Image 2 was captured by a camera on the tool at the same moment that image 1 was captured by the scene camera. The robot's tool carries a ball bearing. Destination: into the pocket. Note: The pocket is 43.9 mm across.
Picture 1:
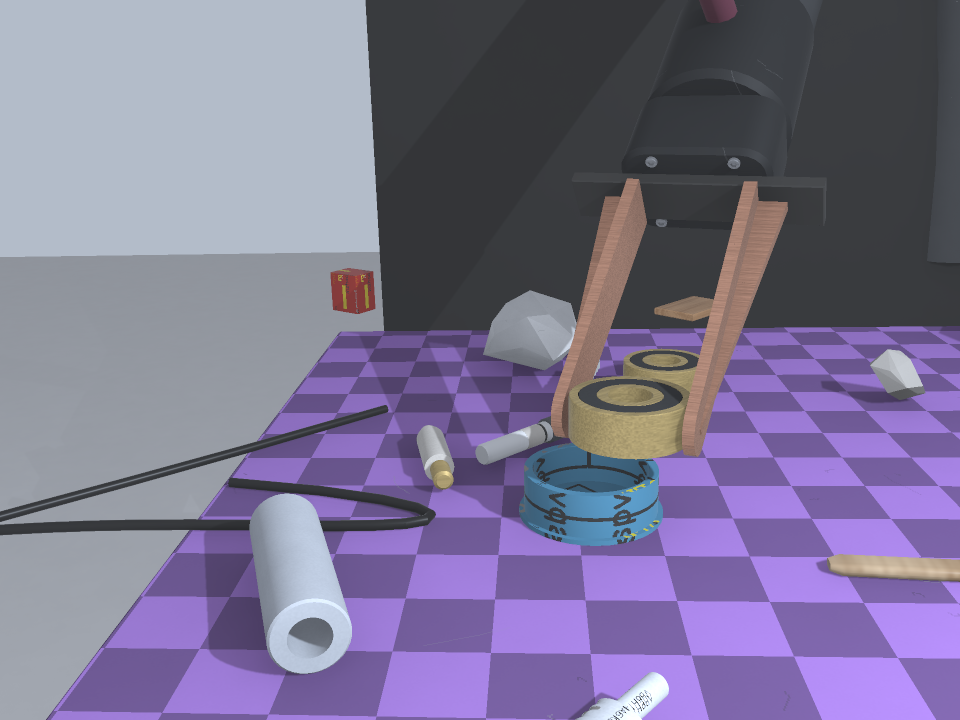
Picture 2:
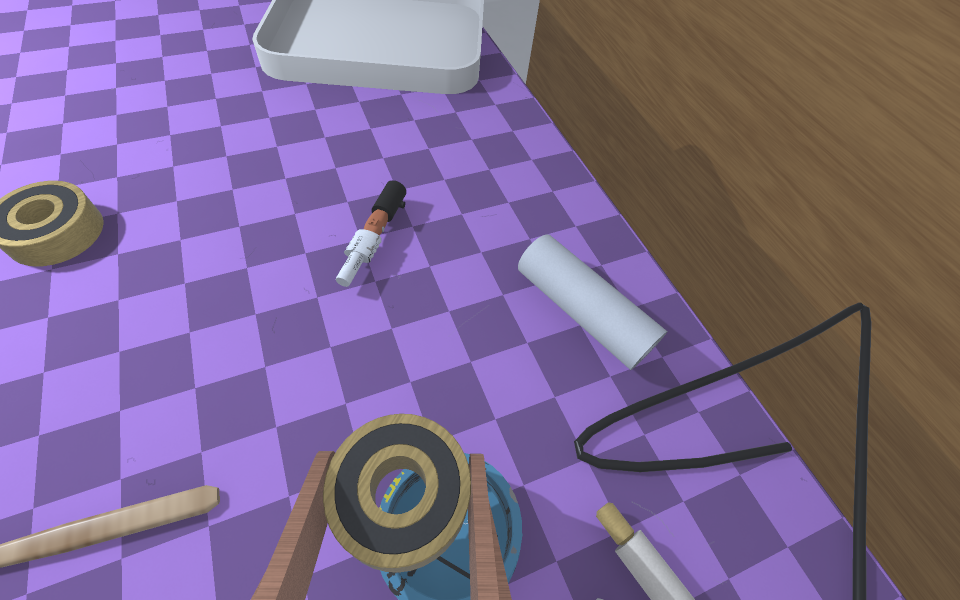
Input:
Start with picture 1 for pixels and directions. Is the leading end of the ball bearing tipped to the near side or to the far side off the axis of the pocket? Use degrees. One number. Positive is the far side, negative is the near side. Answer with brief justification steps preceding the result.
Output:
If it were straight, the ball bearing would be seen about 68° from end-on
It's seen about 68° from end-on
Its top leans 68 - 68 = 0°
Answer: 0
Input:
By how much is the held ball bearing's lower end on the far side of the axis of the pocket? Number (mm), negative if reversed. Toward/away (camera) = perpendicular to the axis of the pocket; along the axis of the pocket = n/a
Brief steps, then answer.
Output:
Leading end at (628, 435), pocket at (590, 467)
Gap along the axis ≈ 17.6 mm
Pushed straight in, it lands at (627, 480)
Its miss has a component of 11.6 px to the near side
Scale that way ≈ 1.09 px/mm
Offset = 11.6 / 1.09 = 10.6 mm
Answer: -10.6
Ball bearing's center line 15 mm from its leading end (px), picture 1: (629, 396)
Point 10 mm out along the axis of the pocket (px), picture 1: (591, 442)
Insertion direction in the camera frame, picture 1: [0.02, 0.96, 0.29]
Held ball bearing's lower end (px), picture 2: (401, 495)
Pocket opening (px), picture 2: (449, 525)
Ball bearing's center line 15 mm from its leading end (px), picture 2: (398, 484)
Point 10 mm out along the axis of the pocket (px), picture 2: (450, 520)
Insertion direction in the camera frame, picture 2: [-0.07, 0.55, 0.83]
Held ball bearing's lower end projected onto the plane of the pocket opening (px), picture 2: (404, 505)
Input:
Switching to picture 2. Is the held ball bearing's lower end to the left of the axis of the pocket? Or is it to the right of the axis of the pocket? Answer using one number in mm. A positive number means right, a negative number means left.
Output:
-16.2
